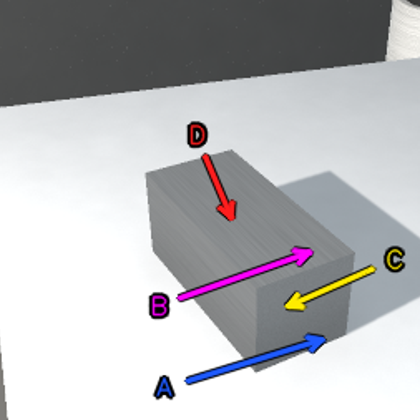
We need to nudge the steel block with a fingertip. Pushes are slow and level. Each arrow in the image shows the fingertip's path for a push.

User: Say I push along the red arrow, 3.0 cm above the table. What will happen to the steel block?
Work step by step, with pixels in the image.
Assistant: The push goes from (205, 156) to (231, 217).
In the image, it goes mostly down.
The center of mass is at (242, 251). Projected to the push's height, it's at (242, 239).
The push's line passes through the center of mass.
Pushing down, through the center of mass, slides it with almost no turn.
Answer: It slides along with almost no turn.
